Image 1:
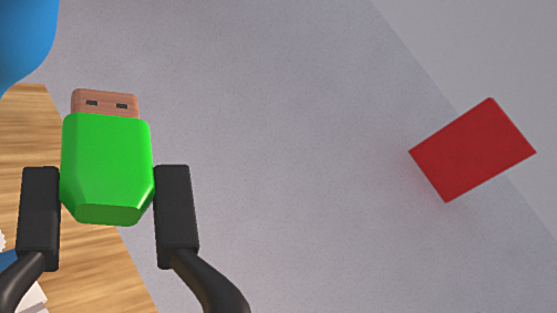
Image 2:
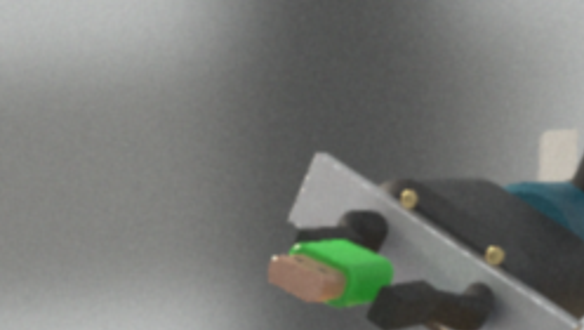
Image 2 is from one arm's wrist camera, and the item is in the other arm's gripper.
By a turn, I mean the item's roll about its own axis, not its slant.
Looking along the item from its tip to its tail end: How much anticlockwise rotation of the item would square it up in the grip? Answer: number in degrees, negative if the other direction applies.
-9.5
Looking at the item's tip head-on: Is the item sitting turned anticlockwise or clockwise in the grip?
anticlockwise
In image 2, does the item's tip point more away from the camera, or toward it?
toward
